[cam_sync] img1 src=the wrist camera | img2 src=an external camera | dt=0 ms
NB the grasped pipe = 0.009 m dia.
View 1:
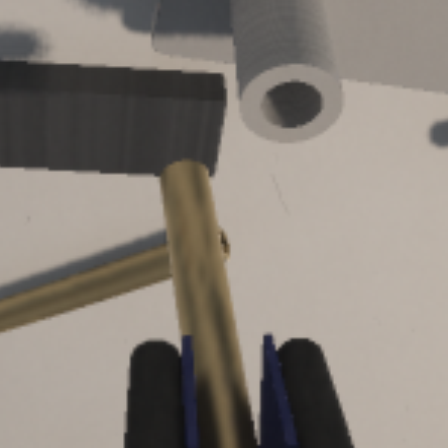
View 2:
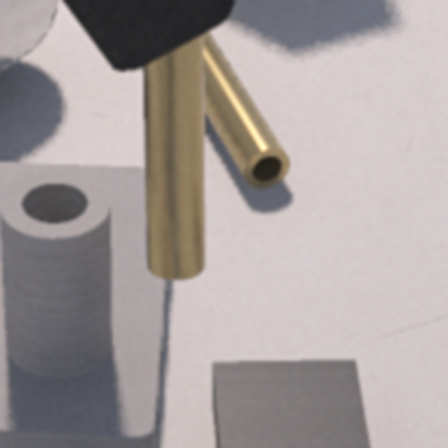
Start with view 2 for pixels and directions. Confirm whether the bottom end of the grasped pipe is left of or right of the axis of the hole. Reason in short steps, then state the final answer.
Tip at (176, 264), hole at (54, 203)
Gap along the axis ≈ 0.6 mm
Pushed straight in, it lands at (176, 267)
Its miss has a component of 120.5 px right
Scale that way ≈ 6.43 px/mm
Offset = 120.5 / 6.43 = 18.7 mm
So: Right
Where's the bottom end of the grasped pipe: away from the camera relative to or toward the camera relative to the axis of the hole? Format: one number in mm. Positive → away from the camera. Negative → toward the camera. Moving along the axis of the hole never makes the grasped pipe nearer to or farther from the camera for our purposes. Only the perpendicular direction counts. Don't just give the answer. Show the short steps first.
View 2: tip at (176, 264), hole at (54, 203)
View 1: tip at (184, 178), hole at (291, 105)
Let g be the gap along the axis, d the offset away from view 2's camera, and s the offset to the right in view 2
s ≈ 18.7 mm
In view 2 it looks -9.8 mm out along the axis: 0.79 g + 0.62 d - 0.02 s = -9.8
In view 1 it looks -20.8 mm across the axis (right is positive): 0.96 d - 0.29 s = -20.8
Solving: g = 0.6 mm, d = -16.0 mm
So: -16.0
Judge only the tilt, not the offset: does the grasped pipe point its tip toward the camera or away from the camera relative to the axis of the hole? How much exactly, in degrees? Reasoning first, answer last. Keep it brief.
Tip at (176, 264)
30 mm back along its center line: (173, 93)
If it were straight, that would be at (177, 104)
The difference has a component of 11.7 px away from the camera
At about 3.99 px/mm, that's 11.7 / 3.99 = 2.9 mm
Its rear end leans asin(2.9 / 30) = 6° that way, so its tip points toward the camera
So: Toward, 6 degrees
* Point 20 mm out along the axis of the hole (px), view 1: (304, 193)
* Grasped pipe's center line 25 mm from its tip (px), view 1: (201, 290)
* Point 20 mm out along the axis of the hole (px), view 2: (51, 100)
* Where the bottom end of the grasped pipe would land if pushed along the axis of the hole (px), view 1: (184, 175)
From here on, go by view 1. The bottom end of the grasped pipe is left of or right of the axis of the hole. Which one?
Left
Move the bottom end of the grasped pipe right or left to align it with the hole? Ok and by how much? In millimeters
Right, 19.6 mm
